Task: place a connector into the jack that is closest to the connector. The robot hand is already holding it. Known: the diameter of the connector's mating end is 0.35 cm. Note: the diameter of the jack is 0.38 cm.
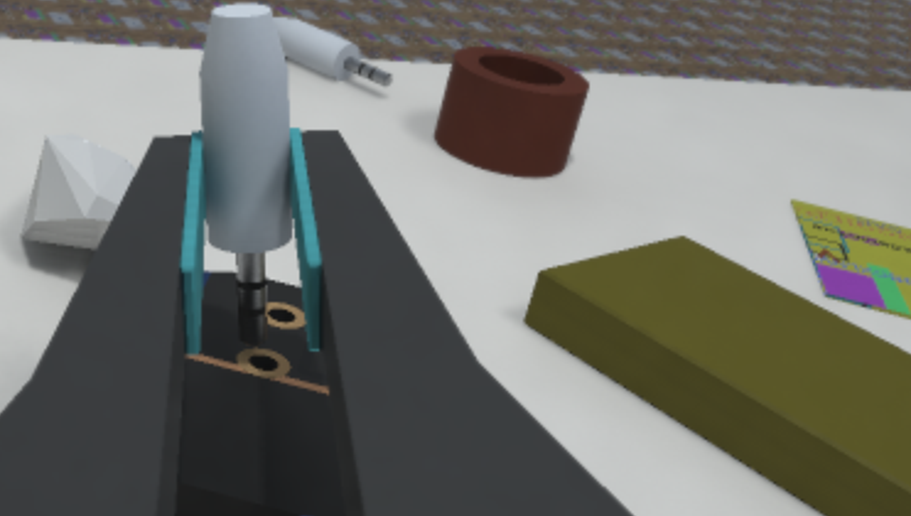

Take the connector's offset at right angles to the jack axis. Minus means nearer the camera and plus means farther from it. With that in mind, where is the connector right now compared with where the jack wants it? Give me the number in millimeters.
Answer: +1.2 mm
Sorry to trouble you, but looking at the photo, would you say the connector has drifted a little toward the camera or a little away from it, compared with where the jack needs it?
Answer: away
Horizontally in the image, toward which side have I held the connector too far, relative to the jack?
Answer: The left.
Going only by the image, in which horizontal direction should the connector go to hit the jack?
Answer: Rightward
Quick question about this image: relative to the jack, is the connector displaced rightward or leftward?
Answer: It's displaced leftward.
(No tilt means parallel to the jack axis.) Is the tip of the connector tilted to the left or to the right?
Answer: The tip is tilted to the right.
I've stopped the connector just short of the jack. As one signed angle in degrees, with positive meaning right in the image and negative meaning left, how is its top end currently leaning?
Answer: -12°
